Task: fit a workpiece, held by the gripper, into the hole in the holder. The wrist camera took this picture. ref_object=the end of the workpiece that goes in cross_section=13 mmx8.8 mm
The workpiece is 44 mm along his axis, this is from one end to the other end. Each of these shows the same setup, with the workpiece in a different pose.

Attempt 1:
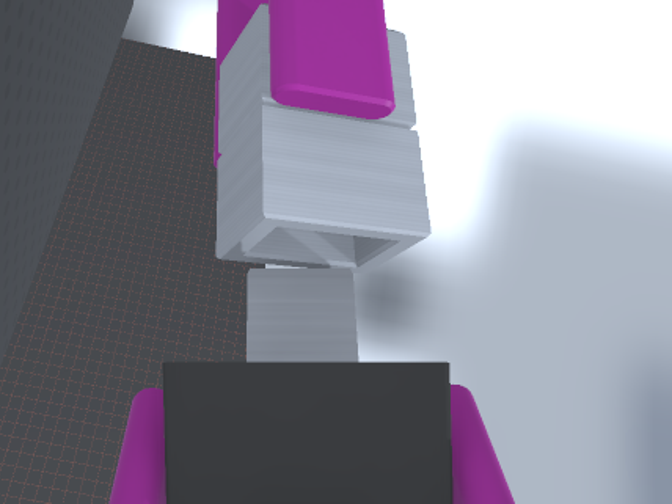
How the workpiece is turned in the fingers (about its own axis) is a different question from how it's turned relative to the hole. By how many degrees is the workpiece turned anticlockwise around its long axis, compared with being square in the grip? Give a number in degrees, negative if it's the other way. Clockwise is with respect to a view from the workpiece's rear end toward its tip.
0
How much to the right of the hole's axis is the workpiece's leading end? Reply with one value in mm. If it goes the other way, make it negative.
-2.8

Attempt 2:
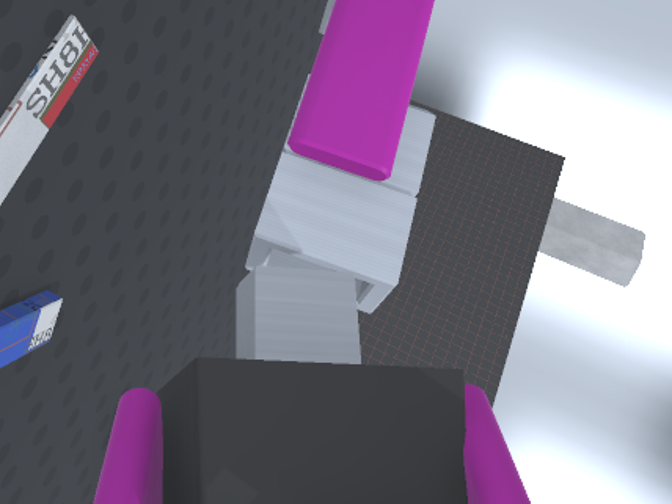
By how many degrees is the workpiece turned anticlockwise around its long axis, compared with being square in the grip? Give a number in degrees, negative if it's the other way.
-17
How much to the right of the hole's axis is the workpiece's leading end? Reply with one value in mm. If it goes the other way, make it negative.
-2.7

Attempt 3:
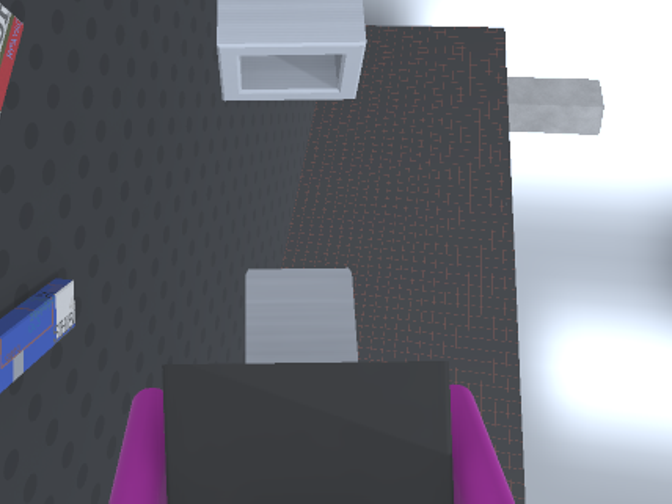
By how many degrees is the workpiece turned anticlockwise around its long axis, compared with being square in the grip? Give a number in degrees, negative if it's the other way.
0
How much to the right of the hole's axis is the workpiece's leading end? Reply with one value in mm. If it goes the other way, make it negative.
0.0

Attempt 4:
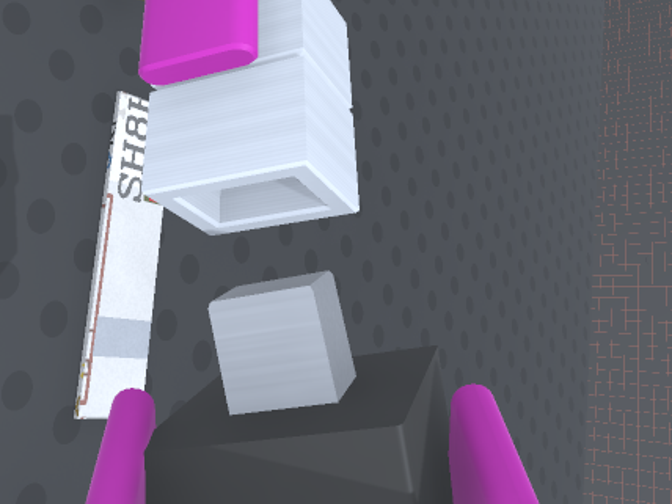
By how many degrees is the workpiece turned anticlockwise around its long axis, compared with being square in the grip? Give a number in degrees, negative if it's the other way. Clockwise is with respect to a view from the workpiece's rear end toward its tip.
20
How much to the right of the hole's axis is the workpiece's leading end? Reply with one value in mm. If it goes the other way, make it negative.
2.1

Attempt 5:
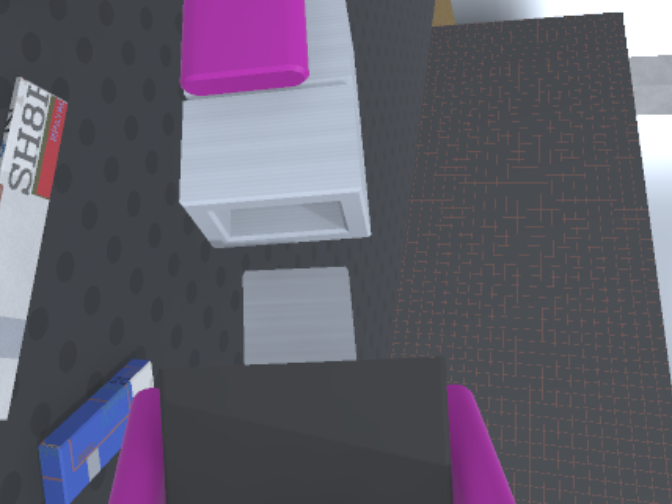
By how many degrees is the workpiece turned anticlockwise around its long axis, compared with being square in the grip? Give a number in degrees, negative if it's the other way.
2
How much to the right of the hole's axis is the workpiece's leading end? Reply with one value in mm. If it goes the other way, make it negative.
1.6

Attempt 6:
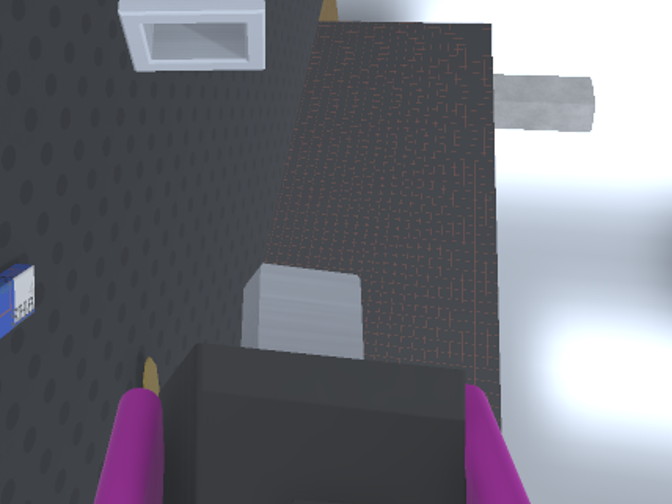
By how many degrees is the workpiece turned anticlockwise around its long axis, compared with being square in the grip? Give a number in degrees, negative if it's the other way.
-15
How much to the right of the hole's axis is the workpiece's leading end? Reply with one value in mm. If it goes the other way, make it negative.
14.6

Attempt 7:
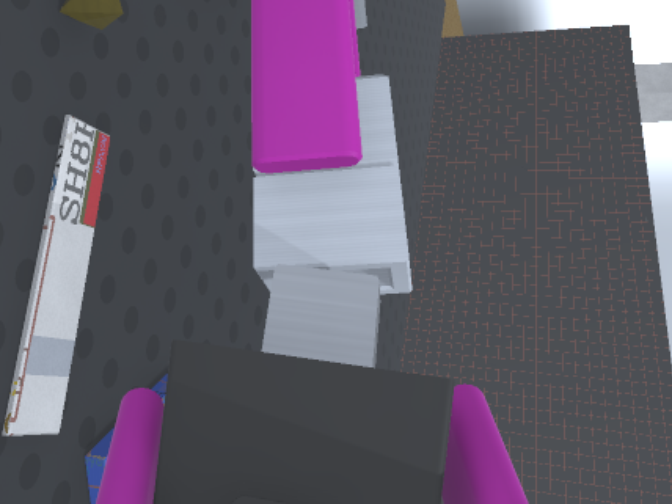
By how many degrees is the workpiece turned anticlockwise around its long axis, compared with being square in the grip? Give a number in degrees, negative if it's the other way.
8
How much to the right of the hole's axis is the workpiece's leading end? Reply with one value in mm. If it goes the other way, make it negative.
-1.0

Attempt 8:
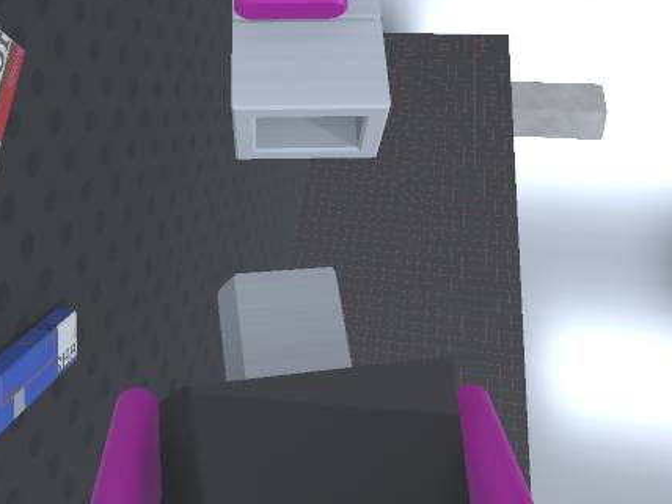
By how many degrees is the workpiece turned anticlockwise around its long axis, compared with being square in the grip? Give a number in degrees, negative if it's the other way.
-17
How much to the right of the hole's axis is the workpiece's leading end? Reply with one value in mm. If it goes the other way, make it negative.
-5.1
